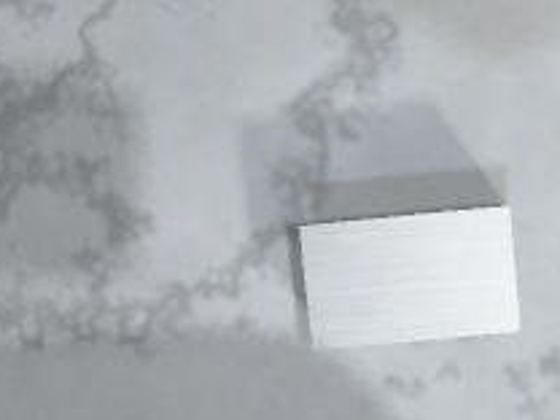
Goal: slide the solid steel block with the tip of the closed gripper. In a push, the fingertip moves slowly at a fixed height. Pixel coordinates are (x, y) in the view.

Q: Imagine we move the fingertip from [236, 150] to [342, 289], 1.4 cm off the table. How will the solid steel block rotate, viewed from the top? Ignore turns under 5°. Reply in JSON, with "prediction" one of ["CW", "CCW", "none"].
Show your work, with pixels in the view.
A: In the view, it goes mostly down.
The center of mass is at [412, 274].
The push's line passes left of the center of mass.
Pushing down, left of the center of mass, turns it counterclockwise.
Answer: {"prediction": "CCW"}
